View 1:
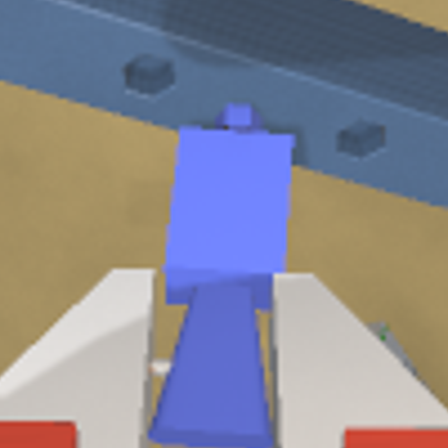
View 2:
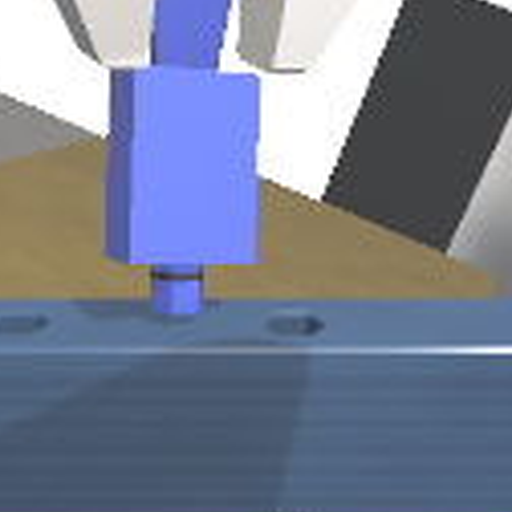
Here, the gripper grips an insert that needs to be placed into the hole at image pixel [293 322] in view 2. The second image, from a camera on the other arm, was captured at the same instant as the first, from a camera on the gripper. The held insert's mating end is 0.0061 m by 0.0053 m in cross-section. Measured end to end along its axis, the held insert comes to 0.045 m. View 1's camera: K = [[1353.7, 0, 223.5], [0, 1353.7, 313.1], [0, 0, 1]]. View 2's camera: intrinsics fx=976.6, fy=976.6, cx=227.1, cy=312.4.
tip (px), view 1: [239, 116]
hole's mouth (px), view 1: [149, 77]
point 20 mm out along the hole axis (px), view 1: [153, 190]
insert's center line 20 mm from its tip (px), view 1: [227, 249]
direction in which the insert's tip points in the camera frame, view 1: [0.08, -0.87, 0.48]
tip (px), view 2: [176, 311]
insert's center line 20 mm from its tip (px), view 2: [182, 126]
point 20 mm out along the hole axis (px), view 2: [298, 140]
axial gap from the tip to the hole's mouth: 1 mm
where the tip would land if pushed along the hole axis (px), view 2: [176, 318]
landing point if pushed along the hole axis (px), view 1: [238, 112]

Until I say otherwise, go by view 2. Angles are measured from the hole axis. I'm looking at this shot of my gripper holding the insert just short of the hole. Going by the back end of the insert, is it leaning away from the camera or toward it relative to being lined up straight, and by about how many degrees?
Away from the camera, 13.5°

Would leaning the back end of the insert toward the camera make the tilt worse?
No

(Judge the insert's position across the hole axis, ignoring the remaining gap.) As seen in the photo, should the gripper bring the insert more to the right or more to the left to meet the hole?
It should bring it more to the right.

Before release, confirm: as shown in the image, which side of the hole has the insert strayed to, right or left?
Left

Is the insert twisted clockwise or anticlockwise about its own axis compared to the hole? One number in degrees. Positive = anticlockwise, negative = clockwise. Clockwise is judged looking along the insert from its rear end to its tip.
23.3

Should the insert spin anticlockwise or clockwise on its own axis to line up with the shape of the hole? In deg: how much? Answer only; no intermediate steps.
23.3° clockwise

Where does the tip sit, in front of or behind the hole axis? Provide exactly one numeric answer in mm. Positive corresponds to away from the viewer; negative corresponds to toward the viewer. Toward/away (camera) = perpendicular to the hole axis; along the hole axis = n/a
1

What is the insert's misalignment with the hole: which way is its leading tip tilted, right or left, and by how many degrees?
Left, 2.4 degrees

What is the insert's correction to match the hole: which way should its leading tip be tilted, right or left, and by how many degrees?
Right, 2.4 degrees

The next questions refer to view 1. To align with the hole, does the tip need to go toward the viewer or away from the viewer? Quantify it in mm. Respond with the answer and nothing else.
7 mm toward

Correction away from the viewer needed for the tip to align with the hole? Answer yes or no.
no
